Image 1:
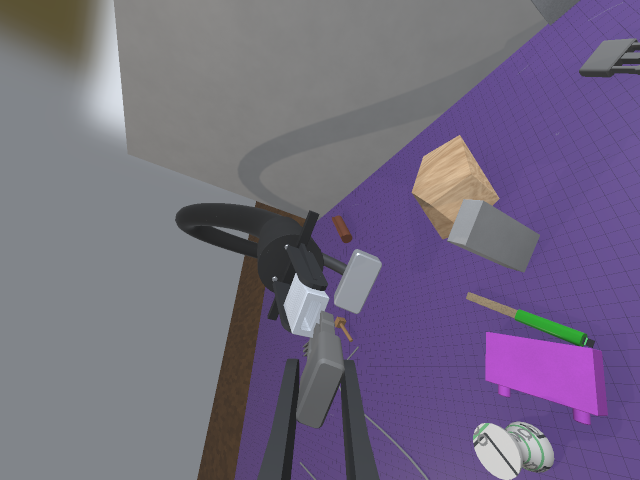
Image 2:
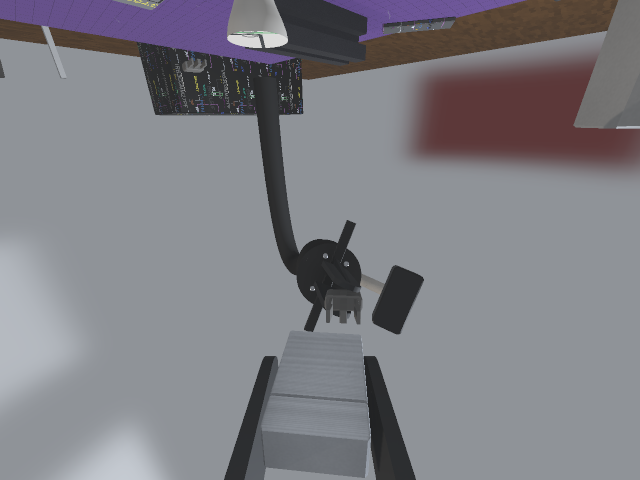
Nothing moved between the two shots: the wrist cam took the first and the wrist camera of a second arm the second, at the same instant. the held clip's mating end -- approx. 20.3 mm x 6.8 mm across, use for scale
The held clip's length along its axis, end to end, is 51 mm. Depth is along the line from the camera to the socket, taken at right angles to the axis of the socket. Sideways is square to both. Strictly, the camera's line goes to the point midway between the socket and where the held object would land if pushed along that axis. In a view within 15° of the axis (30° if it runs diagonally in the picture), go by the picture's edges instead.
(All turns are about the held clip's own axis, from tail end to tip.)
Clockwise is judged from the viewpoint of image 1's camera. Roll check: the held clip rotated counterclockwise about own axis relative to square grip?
No
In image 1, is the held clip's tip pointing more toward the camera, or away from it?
Away
